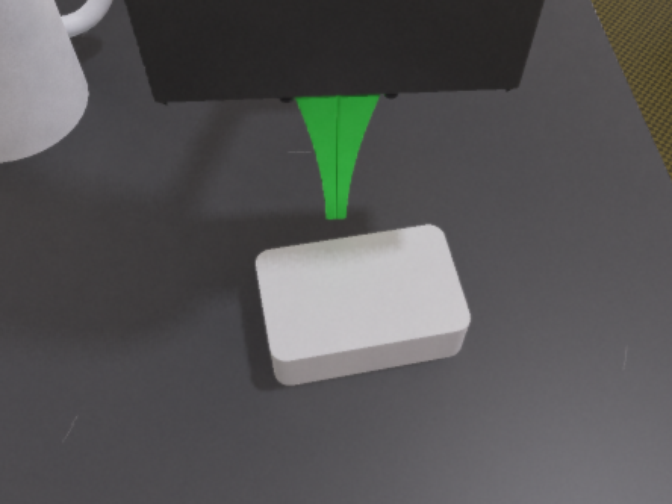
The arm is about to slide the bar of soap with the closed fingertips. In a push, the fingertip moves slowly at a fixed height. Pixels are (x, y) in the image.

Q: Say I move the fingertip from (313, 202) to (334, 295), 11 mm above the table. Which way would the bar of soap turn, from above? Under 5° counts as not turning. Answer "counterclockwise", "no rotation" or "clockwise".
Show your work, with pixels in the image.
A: In the image, it goes mostly down.
The center of mass is at (360, 303).
The push's line passes left of the center of mass.
Pushing down, left of the center of mass, turns it counterclockwise.
Answer: counterclockwise
